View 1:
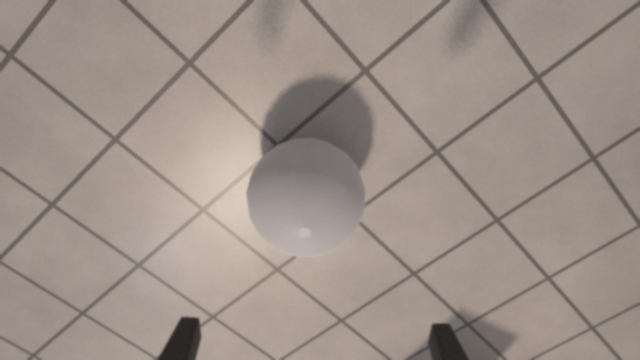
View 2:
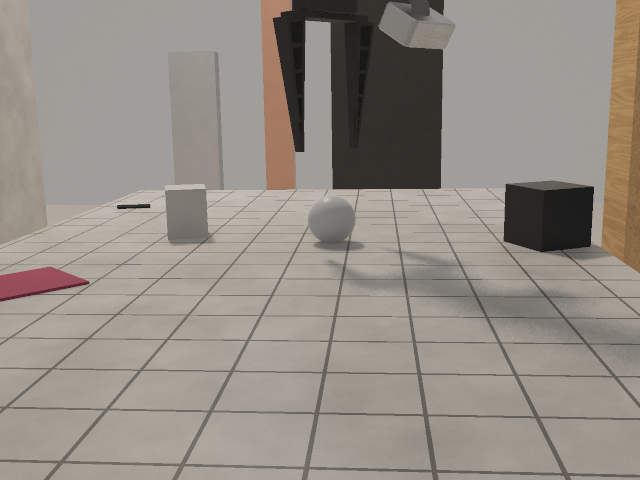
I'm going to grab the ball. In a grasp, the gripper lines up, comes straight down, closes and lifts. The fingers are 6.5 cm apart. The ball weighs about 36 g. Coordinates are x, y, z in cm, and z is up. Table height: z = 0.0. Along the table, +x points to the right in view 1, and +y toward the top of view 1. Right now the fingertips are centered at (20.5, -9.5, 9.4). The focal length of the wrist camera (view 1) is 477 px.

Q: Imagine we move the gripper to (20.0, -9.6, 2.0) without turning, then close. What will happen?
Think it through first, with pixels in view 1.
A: Open fingertips: (227, 192) and (382, 197)
Their height above the table: 2.0 cm
Way in: clear.
The fingers overlap it by 2.8 cm from their tips.
Width at the pads: 4.8 cm
Once gripped, the pads press on it head-on.
Weight: about 36 g
Center of mass: (306, 197), 0.2 cm horizontally from the middle of where it's gripped
The pads can hold that.
Answer: It's held firmly, and lifts cleanly.

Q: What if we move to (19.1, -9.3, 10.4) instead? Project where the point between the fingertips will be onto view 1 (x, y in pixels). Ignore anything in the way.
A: (264, 356)

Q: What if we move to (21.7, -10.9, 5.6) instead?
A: (349, 276)
